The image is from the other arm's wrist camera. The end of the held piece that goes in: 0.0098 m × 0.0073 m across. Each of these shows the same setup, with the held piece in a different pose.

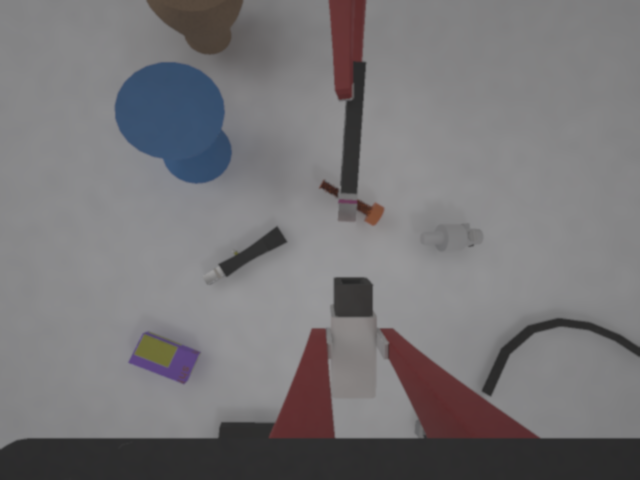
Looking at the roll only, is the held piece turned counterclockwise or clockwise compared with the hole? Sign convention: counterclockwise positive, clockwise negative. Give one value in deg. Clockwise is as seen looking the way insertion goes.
-1
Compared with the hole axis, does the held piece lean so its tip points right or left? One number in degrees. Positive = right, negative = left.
-4
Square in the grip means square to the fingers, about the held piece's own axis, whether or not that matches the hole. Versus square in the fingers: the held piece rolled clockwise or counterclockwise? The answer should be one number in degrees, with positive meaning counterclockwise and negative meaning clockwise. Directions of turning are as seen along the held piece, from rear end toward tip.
13
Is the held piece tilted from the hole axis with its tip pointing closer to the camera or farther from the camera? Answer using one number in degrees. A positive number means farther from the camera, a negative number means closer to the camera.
0
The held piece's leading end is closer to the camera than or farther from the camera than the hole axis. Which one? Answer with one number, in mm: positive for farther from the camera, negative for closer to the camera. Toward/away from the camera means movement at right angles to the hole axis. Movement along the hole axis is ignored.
4.2
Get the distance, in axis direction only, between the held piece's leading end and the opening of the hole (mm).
24.1 mm

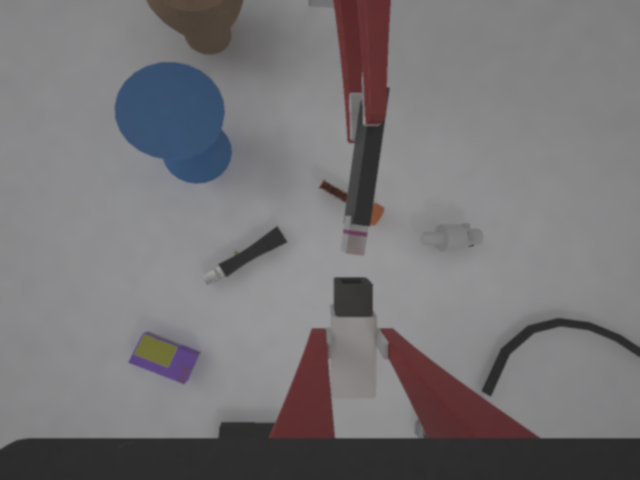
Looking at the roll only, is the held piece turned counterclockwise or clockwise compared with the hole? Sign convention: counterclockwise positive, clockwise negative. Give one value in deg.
8
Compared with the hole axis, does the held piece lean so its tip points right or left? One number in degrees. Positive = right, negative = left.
-8
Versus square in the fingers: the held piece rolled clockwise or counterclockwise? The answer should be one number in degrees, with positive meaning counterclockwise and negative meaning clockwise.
0
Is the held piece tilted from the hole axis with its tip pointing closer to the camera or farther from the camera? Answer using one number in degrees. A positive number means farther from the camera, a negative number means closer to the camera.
-1
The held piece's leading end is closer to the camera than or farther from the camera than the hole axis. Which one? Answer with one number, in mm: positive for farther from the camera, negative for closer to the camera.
-4.4
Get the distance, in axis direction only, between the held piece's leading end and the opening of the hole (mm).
11.7 mm

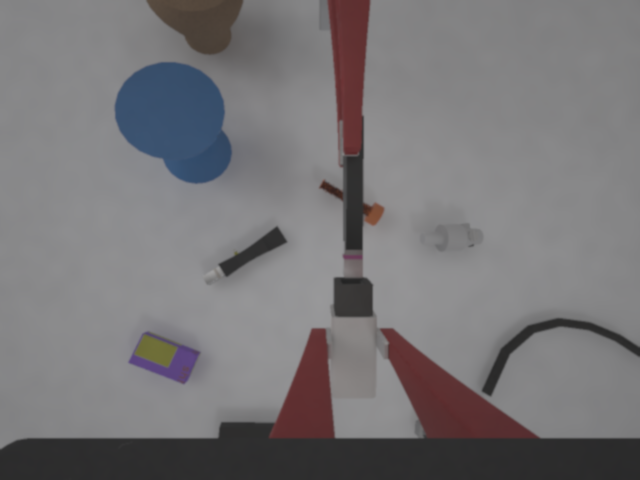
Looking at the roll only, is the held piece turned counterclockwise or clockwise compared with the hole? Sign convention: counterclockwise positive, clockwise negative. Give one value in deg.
0
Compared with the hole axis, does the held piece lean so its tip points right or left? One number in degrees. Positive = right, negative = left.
0
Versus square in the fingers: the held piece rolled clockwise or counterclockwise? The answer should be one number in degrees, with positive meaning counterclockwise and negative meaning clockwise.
0
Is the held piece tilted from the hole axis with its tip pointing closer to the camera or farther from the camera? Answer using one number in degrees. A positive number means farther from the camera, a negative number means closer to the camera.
0
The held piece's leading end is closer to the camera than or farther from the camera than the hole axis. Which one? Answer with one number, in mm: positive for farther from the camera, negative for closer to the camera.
0.0
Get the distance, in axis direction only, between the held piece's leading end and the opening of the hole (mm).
2.1 mm

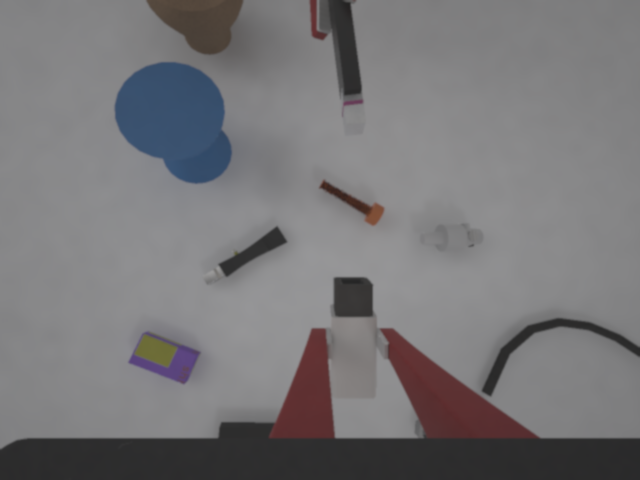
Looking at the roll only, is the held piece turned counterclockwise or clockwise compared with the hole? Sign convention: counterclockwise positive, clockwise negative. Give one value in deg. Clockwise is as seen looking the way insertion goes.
-1
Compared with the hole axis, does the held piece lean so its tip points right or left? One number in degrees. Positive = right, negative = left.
7
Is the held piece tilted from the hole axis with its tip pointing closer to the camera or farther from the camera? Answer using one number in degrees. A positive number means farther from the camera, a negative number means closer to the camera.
-8
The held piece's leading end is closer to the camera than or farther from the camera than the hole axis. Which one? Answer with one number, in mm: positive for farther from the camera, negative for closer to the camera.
-5.3
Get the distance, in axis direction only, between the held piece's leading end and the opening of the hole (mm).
59.0 mm

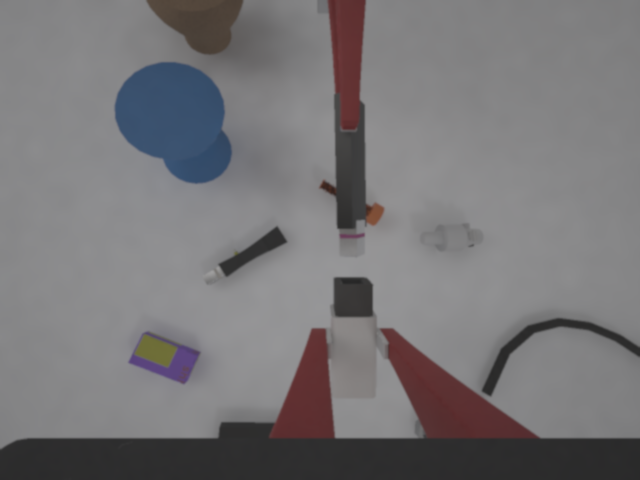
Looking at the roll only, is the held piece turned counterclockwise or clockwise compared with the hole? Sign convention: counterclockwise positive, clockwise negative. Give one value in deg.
-27
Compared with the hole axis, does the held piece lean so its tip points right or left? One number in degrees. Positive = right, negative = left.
1
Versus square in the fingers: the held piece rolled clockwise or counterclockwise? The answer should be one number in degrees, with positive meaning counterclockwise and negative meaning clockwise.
-27
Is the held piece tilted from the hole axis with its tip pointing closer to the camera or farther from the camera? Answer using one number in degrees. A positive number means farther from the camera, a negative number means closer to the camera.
2
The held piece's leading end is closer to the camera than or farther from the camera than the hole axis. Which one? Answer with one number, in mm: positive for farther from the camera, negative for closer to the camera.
0.0
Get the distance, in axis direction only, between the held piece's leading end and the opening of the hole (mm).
10.5 mm

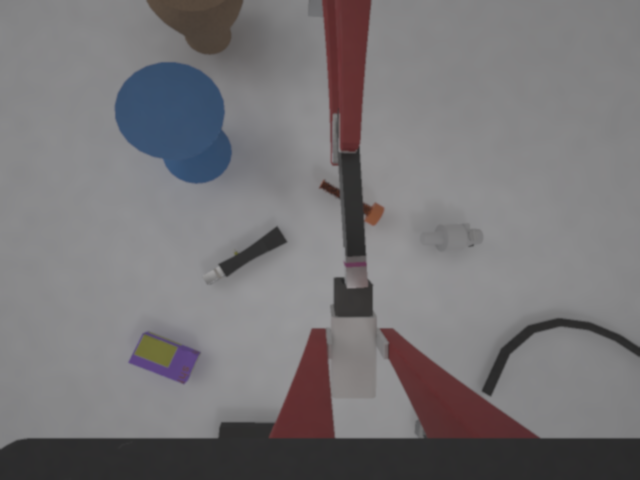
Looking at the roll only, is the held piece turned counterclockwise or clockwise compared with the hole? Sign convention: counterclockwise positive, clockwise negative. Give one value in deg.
0
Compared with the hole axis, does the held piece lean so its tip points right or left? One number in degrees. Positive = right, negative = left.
4
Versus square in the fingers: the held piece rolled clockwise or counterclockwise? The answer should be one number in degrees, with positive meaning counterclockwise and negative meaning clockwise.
-4
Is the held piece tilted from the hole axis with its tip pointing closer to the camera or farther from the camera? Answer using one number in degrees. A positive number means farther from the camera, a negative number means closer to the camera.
-1
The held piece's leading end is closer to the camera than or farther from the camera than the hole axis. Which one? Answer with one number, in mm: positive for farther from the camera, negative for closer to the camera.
-13.0
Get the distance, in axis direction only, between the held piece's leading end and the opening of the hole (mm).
0.8 mm

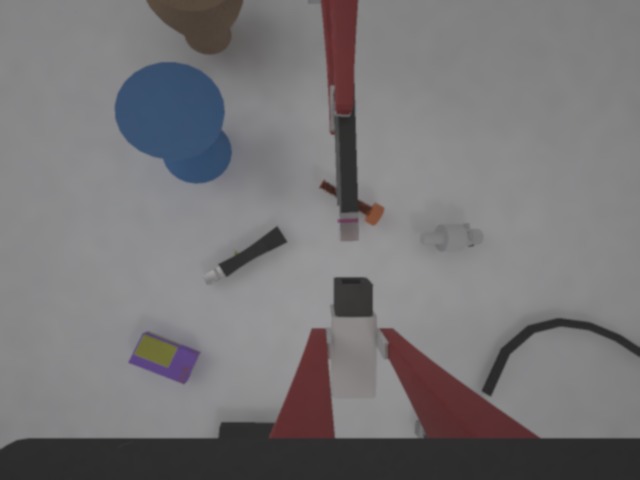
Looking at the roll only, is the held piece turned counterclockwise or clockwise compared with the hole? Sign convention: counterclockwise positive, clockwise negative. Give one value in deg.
2
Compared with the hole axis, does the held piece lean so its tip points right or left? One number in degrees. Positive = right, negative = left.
2
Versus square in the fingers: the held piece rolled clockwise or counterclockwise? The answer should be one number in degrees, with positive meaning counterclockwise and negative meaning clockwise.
0
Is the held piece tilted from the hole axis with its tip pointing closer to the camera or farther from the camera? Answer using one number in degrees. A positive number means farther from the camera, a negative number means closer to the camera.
1
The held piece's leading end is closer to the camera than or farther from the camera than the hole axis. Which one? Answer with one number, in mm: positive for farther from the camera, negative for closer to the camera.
0.4
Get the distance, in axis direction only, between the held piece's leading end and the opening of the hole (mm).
16.5 mm

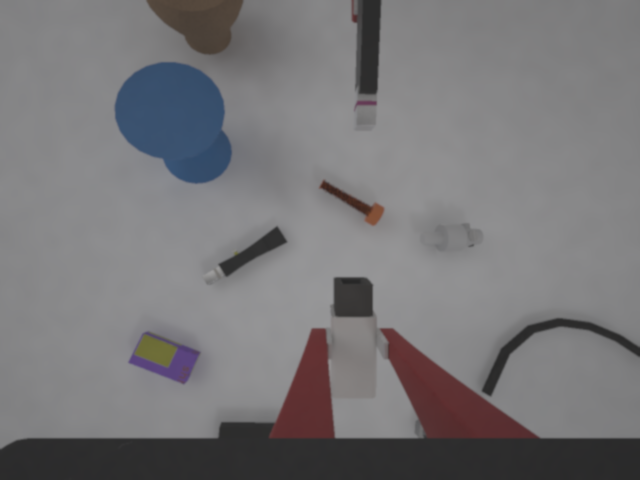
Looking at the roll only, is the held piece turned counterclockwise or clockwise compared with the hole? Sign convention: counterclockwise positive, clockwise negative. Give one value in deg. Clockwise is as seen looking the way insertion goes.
0
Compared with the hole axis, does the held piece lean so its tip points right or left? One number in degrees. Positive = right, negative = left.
-2
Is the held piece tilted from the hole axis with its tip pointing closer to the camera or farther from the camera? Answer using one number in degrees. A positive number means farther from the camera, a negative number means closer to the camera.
6
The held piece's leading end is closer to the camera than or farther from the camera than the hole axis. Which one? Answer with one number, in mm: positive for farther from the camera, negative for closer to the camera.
-1.2
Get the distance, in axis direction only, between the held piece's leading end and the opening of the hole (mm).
60.5 mm
